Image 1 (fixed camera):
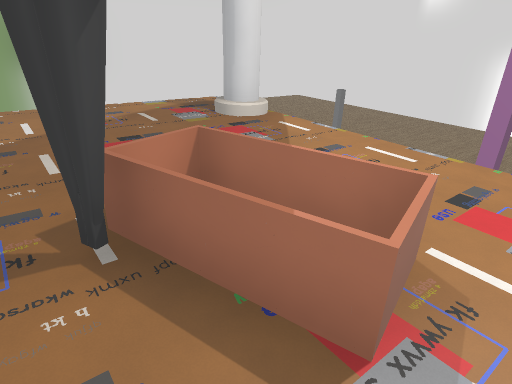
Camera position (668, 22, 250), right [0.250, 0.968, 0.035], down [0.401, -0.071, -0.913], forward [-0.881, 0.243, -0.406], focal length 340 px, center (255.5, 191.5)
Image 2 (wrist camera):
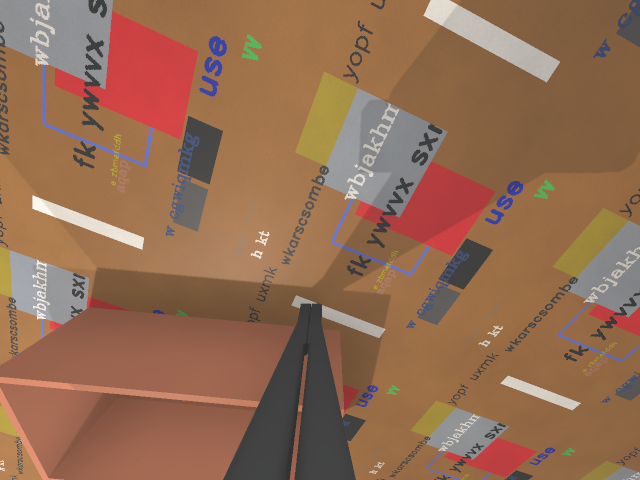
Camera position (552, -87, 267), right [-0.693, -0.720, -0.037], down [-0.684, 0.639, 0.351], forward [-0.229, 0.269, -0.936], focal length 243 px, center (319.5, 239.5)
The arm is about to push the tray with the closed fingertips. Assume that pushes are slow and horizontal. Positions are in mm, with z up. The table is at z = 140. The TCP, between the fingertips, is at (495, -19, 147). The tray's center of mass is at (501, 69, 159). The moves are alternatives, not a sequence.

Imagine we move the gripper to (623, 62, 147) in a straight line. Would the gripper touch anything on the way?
No

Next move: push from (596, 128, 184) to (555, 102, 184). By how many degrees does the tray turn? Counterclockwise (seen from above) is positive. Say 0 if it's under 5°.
0
